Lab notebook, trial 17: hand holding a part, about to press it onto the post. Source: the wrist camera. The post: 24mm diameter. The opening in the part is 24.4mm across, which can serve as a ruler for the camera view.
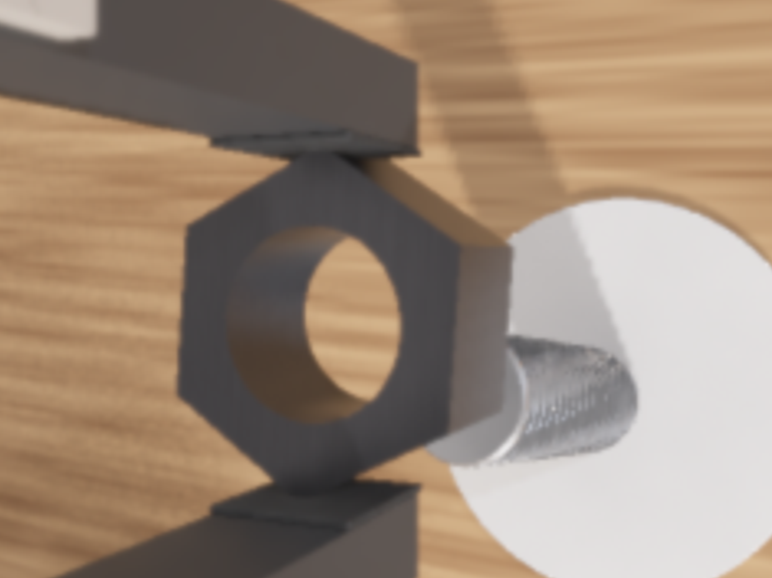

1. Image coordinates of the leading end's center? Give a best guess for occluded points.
[380, 315]
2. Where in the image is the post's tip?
[462, 397]
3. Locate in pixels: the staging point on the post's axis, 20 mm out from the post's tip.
[404, 396]
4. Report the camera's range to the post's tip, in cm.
16.7 cm
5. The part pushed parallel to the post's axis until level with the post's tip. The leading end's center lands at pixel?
[467, 329]
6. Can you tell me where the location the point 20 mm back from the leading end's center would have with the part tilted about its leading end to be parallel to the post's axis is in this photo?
[299, 303]
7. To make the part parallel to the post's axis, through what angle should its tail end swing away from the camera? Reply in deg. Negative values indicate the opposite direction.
5
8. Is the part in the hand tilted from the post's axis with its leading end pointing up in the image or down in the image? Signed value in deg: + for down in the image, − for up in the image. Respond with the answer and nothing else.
-7
